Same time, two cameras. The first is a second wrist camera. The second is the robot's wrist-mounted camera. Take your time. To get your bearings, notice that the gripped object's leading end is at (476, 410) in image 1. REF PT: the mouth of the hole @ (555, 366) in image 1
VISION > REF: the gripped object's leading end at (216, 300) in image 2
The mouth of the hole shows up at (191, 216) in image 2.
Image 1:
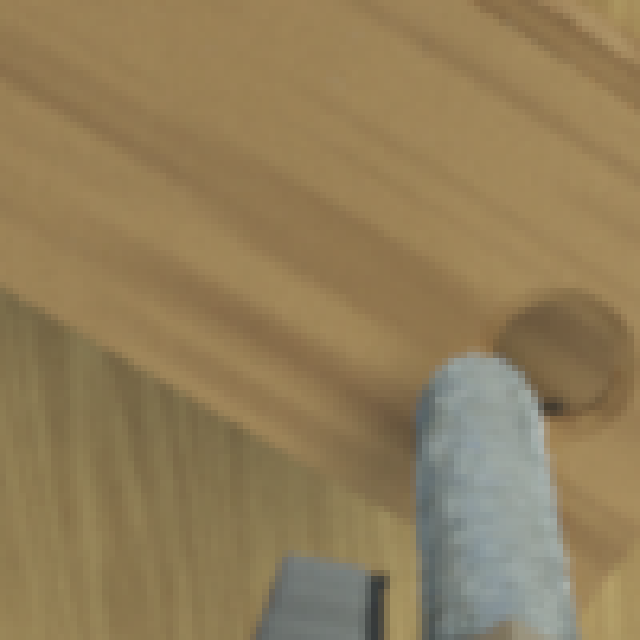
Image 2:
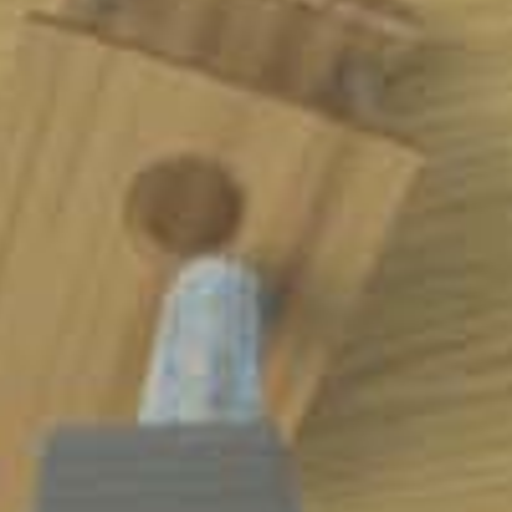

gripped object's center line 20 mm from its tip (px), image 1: (483, 489)
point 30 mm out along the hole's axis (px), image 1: (563, 473)
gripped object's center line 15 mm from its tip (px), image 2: (207, 356)
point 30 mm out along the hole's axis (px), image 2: (167, 333)
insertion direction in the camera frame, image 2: [0.06, -0.62, 0.78]
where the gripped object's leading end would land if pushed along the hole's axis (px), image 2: (220, 269)
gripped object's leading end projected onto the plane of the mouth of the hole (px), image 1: (477, 383)
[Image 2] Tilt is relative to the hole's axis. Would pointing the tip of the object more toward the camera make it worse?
No
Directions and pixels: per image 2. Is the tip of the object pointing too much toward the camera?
No
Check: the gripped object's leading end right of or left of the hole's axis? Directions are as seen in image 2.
right
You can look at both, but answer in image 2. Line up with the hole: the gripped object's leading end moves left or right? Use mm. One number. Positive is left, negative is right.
4.8
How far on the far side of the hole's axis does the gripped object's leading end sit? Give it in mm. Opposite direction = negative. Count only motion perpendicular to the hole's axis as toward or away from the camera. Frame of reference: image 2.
6.7
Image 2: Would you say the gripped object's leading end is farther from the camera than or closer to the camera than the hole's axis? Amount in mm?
6.7 mm farther
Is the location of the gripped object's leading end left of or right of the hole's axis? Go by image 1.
left
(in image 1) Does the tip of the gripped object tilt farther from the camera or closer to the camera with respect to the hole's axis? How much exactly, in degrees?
1 degree closer
